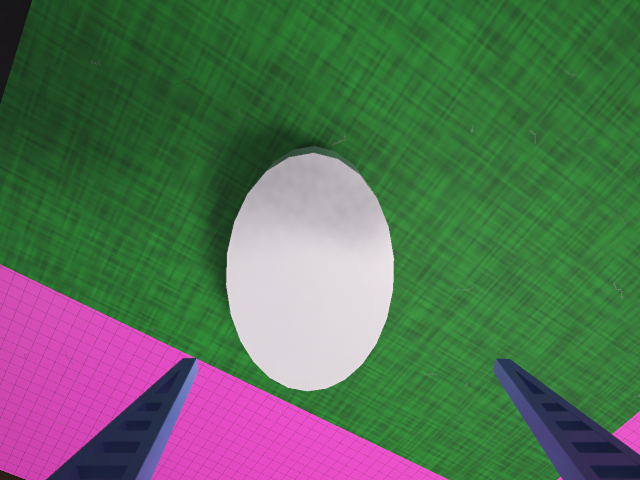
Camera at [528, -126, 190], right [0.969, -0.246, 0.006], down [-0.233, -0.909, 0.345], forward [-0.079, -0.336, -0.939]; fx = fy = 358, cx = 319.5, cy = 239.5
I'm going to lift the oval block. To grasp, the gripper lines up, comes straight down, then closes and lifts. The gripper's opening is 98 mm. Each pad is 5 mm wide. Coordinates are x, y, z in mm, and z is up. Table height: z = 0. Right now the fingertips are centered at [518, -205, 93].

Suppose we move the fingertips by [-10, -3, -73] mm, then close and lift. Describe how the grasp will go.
It's held firmly, and lifts cleanly.

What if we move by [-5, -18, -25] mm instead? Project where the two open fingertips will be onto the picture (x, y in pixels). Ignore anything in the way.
[222, 359] and [458, 360]

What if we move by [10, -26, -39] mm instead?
[267, 347] and [483, 348]
